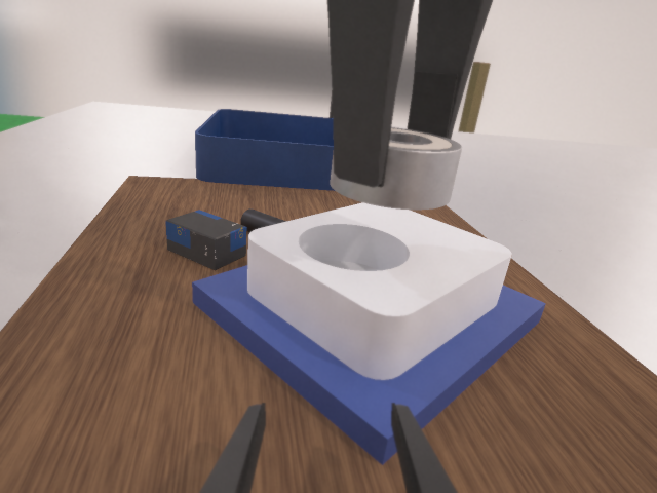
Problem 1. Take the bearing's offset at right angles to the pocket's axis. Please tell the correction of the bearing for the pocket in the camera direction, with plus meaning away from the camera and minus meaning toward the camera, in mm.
+5.0 mm

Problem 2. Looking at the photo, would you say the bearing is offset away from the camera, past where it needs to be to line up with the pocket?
No

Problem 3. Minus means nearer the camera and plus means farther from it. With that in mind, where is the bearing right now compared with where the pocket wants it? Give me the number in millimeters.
-5.0 mm

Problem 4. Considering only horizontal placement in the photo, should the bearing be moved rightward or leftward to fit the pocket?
It should be moved leftward.

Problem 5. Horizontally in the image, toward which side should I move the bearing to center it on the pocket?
The left.

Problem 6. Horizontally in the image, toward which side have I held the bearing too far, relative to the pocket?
The right.
